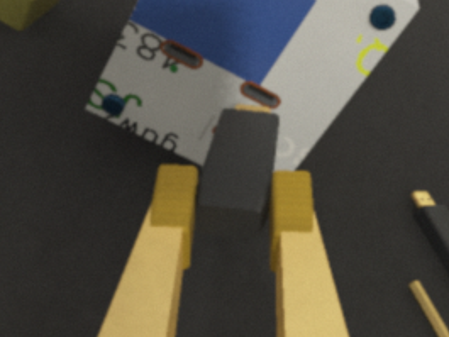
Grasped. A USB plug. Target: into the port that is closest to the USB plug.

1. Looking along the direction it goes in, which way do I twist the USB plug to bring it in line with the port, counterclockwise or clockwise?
Twist it 25° clockwise.
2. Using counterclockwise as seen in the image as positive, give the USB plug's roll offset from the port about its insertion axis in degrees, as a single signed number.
25
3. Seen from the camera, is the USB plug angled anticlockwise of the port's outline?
Yes
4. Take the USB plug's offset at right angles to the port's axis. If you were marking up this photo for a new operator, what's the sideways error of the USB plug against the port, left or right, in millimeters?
Left, 1 mm
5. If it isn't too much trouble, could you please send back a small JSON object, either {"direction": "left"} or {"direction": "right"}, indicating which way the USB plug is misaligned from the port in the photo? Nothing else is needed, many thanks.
{"direction": "left"}
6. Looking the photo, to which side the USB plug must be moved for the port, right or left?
Right
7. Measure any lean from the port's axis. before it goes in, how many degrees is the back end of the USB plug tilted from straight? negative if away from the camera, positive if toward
+11°
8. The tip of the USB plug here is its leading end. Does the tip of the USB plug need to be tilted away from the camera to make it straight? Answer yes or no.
no
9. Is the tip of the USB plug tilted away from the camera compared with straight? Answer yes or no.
yes
